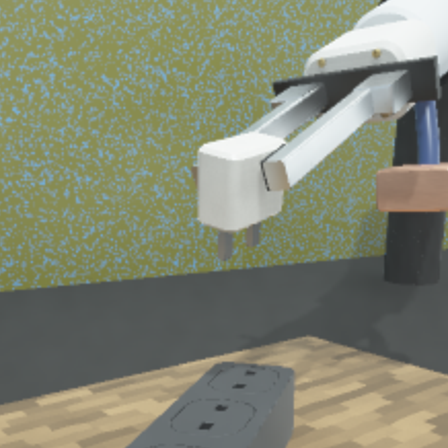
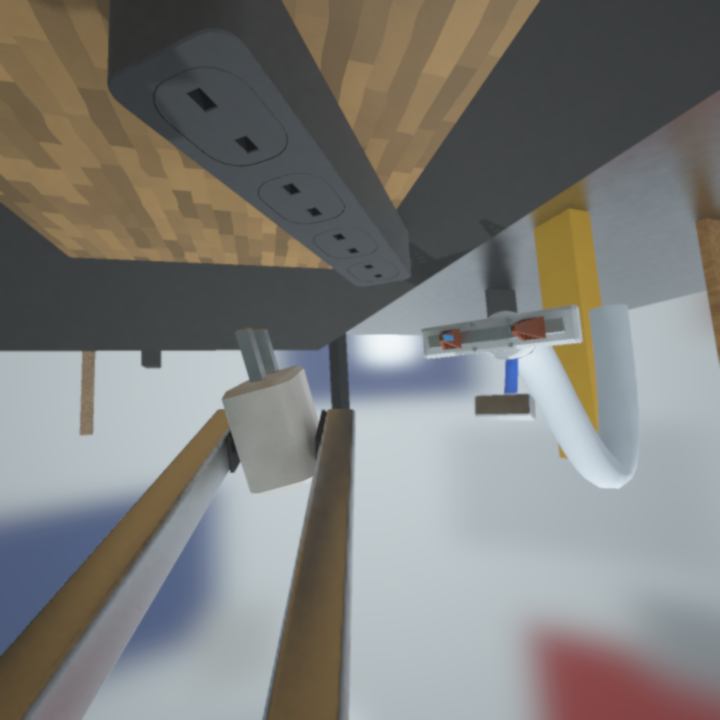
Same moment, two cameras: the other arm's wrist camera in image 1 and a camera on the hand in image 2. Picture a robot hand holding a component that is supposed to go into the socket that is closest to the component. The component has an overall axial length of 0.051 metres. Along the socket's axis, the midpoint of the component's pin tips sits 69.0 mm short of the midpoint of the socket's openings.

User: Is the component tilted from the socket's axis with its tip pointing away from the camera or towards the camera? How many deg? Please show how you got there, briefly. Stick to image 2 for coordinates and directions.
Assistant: If it were straight, the component would be seen about 78° from end-on
It's seen about 86° from end-on
Its back end leans 86 - 78 = 8° away from the camera, so its tip points towards the camera
Answer: 8° towards

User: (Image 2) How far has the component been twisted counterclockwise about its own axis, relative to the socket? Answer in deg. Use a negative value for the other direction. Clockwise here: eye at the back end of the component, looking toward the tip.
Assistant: -21

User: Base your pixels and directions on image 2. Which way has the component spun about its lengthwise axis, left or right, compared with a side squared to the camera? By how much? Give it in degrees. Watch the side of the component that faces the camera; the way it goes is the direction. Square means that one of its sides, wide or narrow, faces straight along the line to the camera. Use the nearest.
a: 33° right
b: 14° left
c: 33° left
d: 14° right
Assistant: b
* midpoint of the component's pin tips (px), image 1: (238, 251)
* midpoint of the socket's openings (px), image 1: (245, 379)
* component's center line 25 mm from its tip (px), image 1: (241, 201)
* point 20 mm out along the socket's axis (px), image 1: (245, 343)
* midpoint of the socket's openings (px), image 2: (226, 124)
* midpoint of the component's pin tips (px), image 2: (252, 329)
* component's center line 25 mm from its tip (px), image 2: (272, 397)
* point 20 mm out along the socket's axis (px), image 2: (227, 179)
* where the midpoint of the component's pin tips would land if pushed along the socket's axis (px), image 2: (248, 147)
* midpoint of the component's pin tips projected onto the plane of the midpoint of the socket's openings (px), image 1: (238, 386)

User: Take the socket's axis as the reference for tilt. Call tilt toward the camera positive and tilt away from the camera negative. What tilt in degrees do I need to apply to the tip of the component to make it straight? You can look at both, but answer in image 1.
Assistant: +16°

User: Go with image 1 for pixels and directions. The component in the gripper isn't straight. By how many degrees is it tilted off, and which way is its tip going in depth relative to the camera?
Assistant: 16°, tip away from the camera
